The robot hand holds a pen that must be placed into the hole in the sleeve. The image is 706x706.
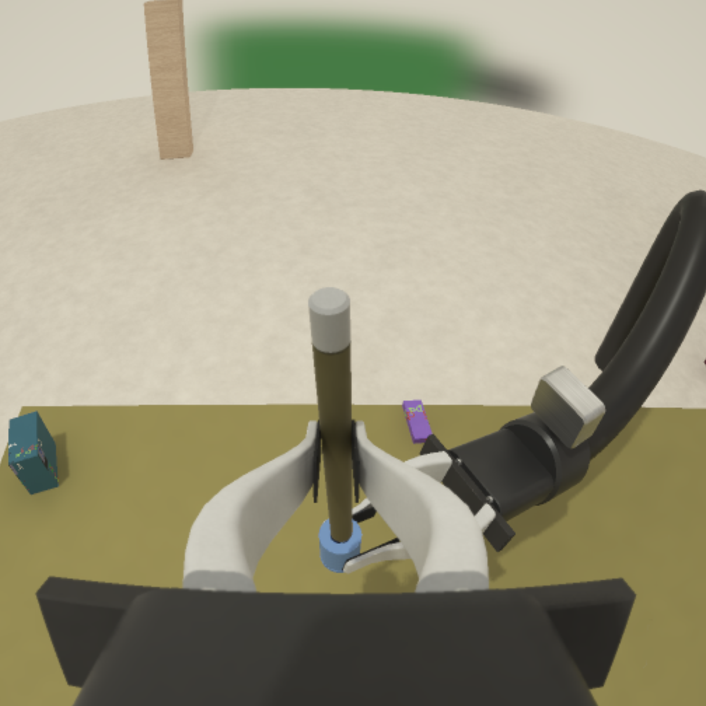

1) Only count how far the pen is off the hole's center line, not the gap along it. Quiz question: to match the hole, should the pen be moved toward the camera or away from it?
Away from it

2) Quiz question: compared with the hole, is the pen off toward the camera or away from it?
Toward it

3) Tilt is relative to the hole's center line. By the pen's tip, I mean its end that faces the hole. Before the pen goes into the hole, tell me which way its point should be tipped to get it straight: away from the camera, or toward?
Toward

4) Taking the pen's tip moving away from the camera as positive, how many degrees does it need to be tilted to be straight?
-2°

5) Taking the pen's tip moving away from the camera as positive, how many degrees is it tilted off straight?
2°

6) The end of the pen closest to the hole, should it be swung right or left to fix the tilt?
It should be swung left.
